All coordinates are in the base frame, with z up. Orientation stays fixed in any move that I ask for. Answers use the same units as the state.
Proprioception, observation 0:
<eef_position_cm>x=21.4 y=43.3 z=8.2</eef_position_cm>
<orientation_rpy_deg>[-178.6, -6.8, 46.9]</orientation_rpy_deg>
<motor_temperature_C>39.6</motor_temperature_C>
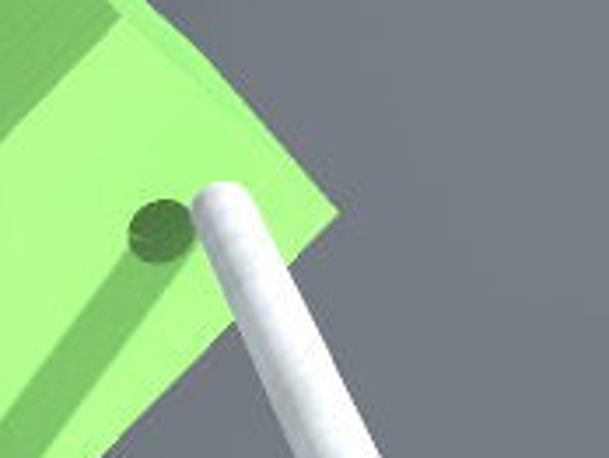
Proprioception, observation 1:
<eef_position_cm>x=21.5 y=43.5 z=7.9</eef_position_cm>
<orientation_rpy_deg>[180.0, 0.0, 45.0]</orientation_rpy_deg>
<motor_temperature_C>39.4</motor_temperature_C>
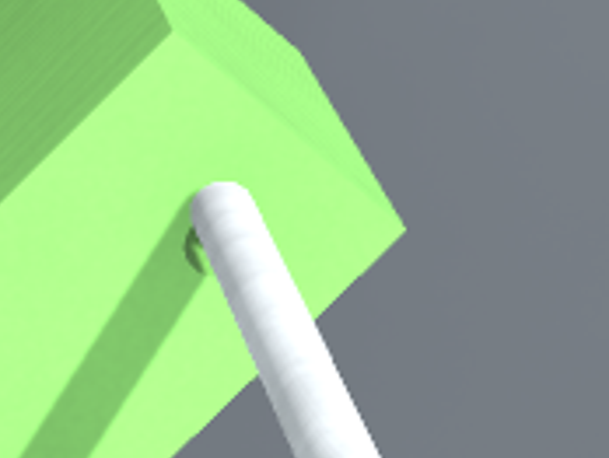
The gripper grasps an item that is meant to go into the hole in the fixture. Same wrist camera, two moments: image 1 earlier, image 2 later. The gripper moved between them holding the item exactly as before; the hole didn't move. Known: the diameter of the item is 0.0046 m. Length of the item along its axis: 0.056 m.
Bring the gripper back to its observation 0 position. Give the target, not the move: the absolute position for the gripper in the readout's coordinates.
x=21.4 y=43.3 z=8.2

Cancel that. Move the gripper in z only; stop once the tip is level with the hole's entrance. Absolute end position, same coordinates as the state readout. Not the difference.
x=21.5 y=43.5 z=7.8
